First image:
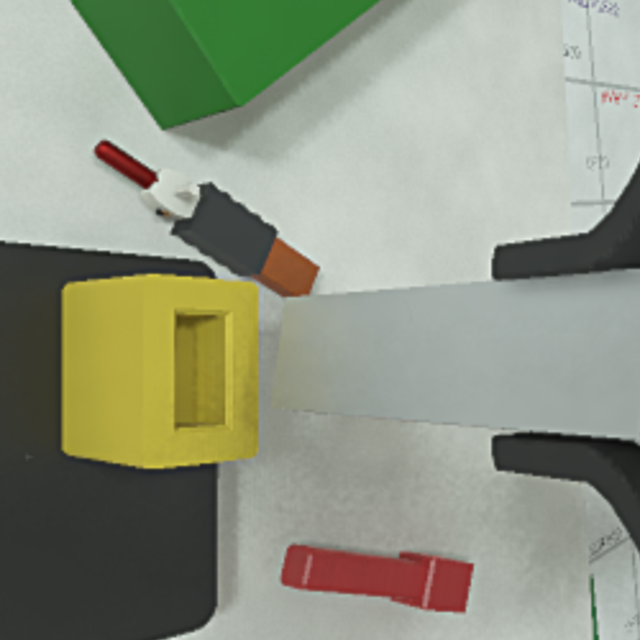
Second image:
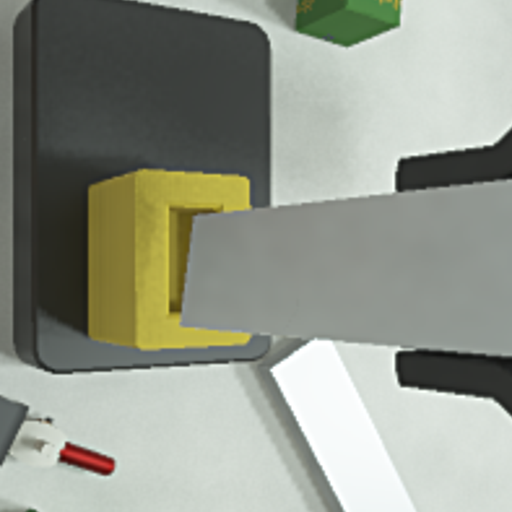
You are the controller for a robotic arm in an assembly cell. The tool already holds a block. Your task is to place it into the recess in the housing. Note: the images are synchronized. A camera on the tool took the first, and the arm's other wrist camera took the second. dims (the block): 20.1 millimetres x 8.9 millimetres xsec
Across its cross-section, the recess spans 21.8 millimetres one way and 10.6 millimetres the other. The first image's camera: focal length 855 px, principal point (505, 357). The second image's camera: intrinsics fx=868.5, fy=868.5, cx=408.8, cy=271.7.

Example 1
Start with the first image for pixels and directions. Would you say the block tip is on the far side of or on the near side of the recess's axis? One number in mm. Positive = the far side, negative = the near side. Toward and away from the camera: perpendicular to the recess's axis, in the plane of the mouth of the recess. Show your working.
The first image: leading end at (298, 355), recess at (204, 370)
The second image: leading end at (208, 274), recess at (195, 259)
Let g be the gap along the axis, d the offset away from the first image's camera, and s the offset downward in the first image
s ≈ -3.2 mm
In the first image it looks 16.3 mm out along the axis: 0.52 g + 0.85 d + 0.01 s = 16.3
In the second image it looks 2.2 mm out along the axis: 0.38 g - 0.92 d + 0.07 s = 2.2
Solving: g = 21.3 mm, d = 6.2 mm
=> 6.2

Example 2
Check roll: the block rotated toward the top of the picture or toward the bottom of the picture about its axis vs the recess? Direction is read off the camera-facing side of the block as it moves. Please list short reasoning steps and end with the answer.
Across its leading end, its midline runs from (291, 410) to (305, 302)
Matched to the recess, that would run from (298, 410) to (298, 301)
So it's rolled about 8° toward the top of the picture
=> up

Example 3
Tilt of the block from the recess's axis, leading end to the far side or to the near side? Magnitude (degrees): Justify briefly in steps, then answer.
If it were straight, the block would be seen about 37° from end-on
It's seen about 32° from end-on
Its back end leans 37 - 32 = 5° to the near side, so its leading end points to the far side
=> far side, 5 deg

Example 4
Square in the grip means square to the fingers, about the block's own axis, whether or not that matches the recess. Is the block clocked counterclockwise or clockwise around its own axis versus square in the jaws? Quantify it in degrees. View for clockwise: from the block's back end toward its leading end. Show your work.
Across its leading end, its midline runs from (291, 410) to (305, 302)
Square in the fingers, that would run from (298, 410) to (298, 301)
So it's rolled about 8° clockwise
=> clockwise, 8 deg

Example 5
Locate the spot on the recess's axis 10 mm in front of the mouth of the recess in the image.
(233, 371)

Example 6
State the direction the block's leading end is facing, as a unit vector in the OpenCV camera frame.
[-0.72, 0.00, 0.70]

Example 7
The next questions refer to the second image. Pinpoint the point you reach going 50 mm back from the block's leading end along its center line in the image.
(382, 272)

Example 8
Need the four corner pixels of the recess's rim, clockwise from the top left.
(170, 206), (219, 208), (219, 311), (170, 313)

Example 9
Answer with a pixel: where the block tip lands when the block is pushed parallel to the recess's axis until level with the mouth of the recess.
(166, 274)

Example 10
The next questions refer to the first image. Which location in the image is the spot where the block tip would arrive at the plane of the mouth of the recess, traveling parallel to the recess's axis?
(232, 355)

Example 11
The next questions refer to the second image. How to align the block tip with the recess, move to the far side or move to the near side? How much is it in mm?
far side, 6.3 mm

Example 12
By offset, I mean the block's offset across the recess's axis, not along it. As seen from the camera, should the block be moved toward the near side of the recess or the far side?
far
